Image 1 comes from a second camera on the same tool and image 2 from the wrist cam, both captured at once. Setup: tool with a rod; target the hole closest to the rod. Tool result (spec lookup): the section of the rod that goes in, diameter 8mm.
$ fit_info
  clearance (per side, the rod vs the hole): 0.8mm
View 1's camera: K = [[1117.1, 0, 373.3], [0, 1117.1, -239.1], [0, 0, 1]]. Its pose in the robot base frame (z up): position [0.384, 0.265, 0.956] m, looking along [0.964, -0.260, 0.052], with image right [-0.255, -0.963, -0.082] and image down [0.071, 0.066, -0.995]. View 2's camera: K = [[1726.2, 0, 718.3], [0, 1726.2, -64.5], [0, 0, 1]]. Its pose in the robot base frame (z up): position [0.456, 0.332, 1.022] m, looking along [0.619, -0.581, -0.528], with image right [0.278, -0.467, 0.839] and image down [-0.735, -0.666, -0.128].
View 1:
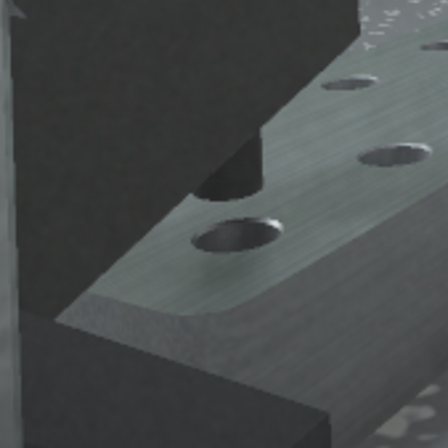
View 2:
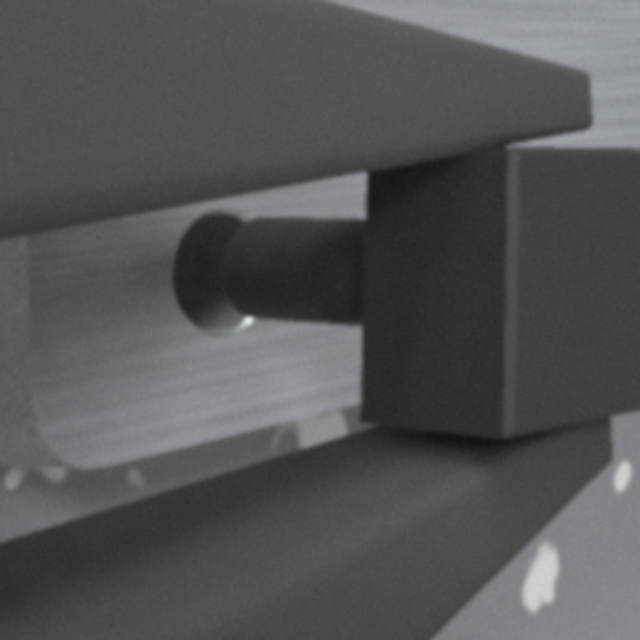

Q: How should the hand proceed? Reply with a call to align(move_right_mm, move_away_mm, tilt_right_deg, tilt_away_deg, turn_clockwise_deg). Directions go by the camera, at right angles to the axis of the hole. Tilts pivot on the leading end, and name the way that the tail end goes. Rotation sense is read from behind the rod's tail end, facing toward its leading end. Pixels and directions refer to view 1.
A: align(0.7, 0.3, -2, 2, 0)
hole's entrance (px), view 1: (237, 234)
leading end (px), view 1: (227, 187)
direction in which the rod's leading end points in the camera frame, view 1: [0.04, 1.00, -0.02]
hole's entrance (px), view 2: (222, 272)
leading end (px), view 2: (261, 267)
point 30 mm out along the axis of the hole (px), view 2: (509, 261)
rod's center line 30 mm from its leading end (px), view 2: (561, 281)
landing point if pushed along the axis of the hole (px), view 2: (215, 269)
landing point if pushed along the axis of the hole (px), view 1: (230, 236)
